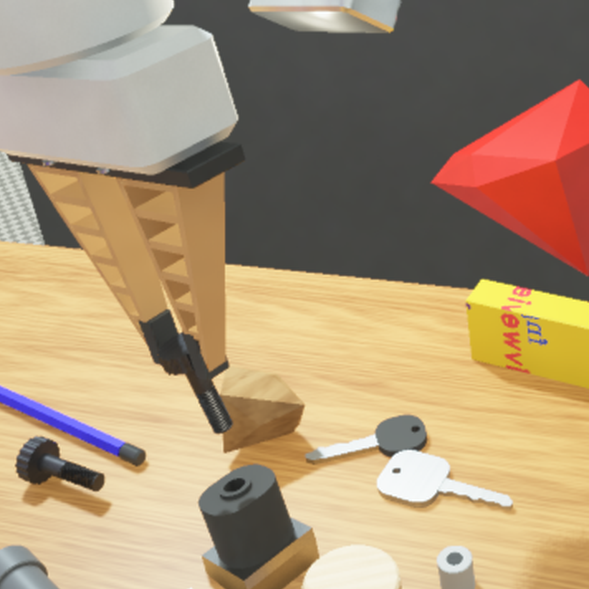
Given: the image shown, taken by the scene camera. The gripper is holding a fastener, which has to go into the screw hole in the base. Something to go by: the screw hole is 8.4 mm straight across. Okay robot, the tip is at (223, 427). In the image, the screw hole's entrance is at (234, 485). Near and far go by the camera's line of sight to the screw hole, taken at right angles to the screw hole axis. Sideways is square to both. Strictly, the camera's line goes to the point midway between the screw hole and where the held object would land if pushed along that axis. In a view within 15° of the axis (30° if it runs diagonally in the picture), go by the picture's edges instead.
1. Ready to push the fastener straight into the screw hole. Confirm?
No. Swing the fastener's tail end 5° to the right, pivoting on its tip. Shift the fastener 3.6 mm to the left. Then slide it straight in.
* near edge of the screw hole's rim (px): (236, 490)
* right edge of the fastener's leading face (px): (233, 422)
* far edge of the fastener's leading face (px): (221, 422)
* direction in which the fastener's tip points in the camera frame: [0.32, 0.87, 0.38]
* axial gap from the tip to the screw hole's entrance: 24.1 mm
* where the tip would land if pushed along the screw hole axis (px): (243, 481)
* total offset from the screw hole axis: 3.6 mm
